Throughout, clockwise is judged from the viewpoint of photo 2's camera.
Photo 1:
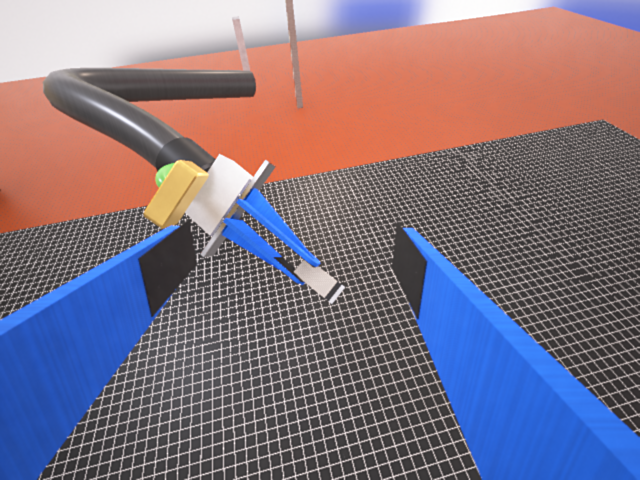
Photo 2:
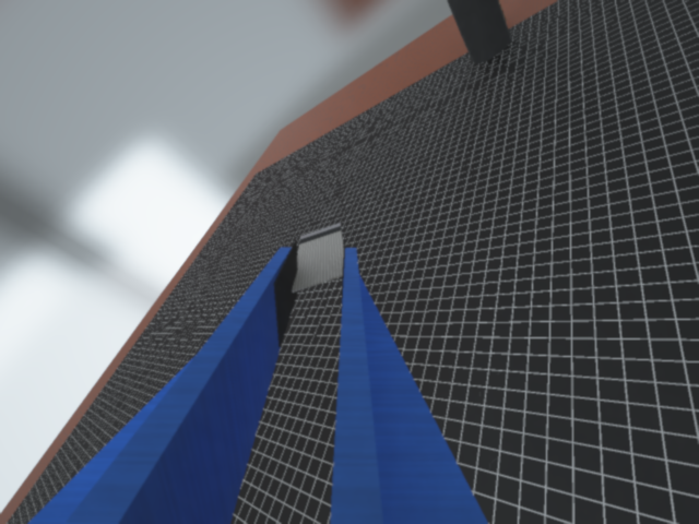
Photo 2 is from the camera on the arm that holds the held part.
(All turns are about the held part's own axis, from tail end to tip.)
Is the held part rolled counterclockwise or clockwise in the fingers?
counterclockwise
